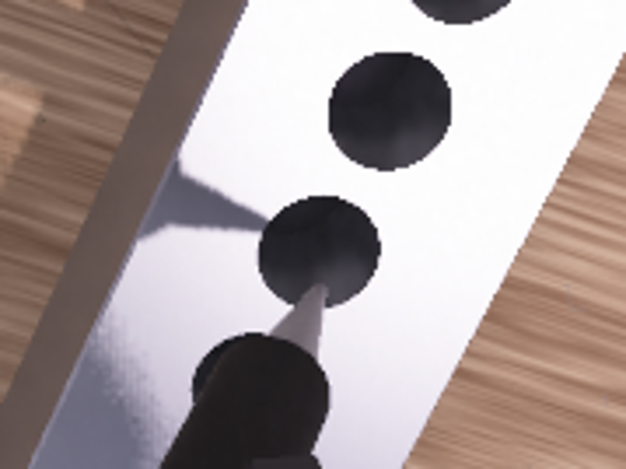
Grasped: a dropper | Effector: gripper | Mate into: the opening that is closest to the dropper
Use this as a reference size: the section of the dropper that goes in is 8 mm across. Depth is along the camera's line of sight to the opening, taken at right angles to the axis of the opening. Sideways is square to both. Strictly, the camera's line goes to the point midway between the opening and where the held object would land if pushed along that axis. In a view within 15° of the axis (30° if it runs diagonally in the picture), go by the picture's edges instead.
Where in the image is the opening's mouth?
[319, 253]
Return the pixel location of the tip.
[319, 289]
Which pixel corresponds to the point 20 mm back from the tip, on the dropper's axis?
[279, 373]
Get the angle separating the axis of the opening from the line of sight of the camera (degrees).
25.9
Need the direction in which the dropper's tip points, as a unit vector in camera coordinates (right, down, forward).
[0.30, -0.34, 0.89]
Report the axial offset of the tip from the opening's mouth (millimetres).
10.9
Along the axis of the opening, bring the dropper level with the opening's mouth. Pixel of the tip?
[304, 250]
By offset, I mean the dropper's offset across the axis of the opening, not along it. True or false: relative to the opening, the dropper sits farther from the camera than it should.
False
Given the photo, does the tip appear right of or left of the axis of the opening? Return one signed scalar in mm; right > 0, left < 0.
-1.5
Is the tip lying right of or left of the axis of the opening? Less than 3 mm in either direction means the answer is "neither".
neither
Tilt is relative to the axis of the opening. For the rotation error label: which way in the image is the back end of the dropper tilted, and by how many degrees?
Left, 20.1°
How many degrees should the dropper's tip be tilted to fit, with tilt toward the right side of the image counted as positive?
-20.1°
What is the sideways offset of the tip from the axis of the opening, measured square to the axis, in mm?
1.9
